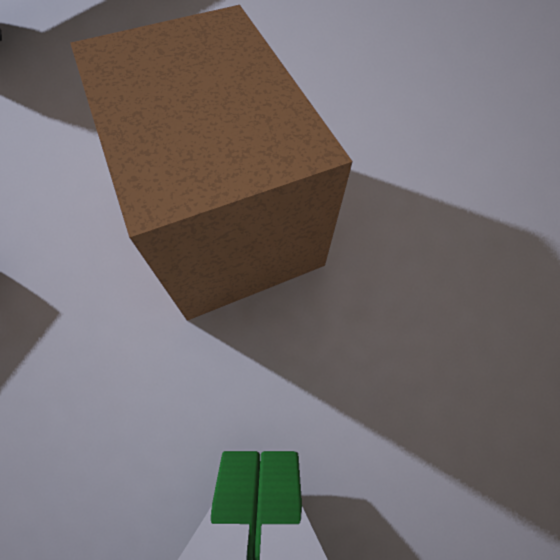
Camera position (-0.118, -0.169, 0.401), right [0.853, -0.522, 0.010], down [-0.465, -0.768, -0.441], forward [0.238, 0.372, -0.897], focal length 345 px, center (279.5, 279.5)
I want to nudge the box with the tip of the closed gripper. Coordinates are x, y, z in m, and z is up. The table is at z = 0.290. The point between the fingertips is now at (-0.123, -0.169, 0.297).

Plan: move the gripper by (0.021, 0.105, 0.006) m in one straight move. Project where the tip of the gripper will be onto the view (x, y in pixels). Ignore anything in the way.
(170, 162)

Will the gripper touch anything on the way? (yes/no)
yes
